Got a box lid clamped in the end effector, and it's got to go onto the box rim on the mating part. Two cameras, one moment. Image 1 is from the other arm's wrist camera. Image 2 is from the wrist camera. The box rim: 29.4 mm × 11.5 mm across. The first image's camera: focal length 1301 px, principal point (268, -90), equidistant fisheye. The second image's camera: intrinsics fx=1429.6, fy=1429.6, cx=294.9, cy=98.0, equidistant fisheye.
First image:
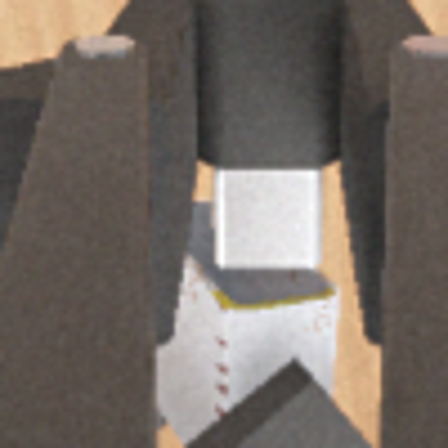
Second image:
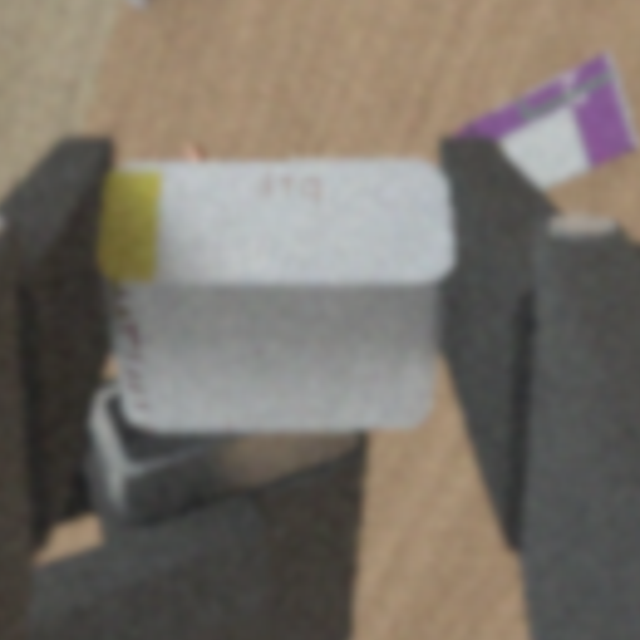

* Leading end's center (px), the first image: (236, 247)
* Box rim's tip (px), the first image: (268, 211)
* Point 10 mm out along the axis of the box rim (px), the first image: (268, 287)
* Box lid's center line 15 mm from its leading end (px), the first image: (233, 355)
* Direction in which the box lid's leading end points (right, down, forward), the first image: [0.03, -0.99, -0.16]
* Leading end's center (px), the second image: (278, 373)
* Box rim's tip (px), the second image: (224, 396)
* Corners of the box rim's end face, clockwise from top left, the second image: (82, 397), (324, 317), (366, 393), (115, 480)
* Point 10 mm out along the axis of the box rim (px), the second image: (221, 344)
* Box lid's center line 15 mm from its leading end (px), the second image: (276, 291)
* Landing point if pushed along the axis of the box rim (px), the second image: (278, 409)
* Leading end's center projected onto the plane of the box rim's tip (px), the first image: (236, 194)
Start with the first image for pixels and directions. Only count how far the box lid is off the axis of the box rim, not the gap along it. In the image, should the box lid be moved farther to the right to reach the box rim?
Yes
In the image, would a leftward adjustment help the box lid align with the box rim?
No
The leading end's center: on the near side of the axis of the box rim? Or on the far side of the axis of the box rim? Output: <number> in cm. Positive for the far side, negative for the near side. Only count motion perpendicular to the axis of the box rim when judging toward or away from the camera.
0.50
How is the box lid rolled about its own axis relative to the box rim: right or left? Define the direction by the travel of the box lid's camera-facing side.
Right
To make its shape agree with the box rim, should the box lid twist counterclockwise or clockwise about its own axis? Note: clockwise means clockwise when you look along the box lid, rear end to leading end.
Counterclockwise
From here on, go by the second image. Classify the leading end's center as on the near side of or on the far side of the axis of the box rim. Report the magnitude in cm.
0.19 cm to the near side
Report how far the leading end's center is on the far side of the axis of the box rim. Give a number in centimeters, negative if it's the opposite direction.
-0.19
